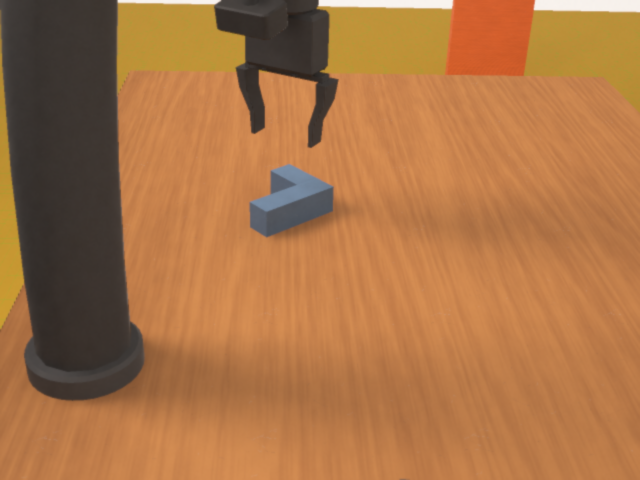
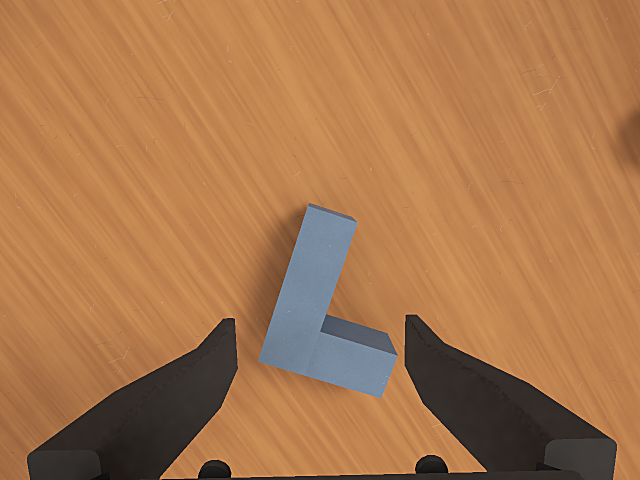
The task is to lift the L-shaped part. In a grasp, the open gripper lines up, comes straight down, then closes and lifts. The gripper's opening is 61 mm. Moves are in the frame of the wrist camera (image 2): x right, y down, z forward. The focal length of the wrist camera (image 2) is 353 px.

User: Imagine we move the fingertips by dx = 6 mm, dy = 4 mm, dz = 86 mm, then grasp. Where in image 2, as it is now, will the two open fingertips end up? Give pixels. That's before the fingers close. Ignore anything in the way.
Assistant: (279, 308) and (379, 306)

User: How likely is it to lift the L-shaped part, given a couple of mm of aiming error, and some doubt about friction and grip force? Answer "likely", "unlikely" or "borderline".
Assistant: unlikely

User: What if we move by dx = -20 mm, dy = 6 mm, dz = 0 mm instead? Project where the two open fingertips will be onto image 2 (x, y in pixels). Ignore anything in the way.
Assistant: (182, 360) and (350, 356)

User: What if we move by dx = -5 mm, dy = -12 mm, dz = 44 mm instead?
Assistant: (247, 293) and (372, 290)

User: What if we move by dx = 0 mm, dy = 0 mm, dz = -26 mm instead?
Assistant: (214, 371) and (426, 366)

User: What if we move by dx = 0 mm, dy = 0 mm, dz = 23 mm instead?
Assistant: (249, 328) and (391, 325)
